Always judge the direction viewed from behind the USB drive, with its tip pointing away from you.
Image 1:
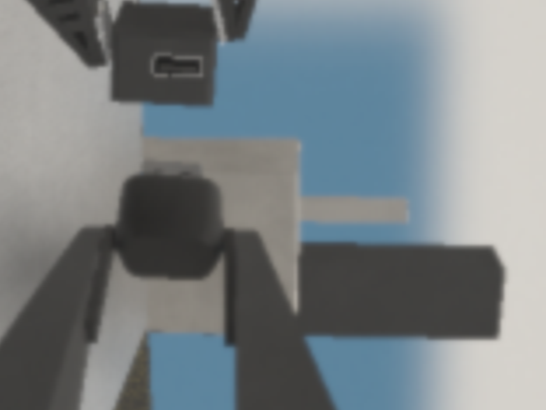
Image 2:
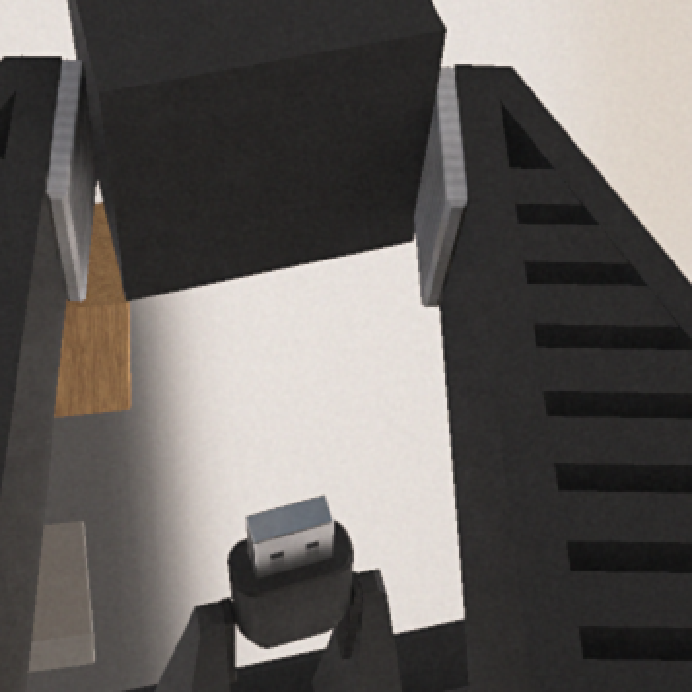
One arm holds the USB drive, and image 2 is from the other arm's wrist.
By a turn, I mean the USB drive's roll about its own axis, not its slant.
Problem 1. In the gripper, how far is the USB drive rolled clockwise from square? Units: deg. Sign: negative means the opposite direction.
+4
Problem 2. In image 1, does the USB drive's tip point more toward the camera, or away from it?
away
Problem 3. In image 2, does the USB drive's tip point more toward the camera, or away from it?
toward
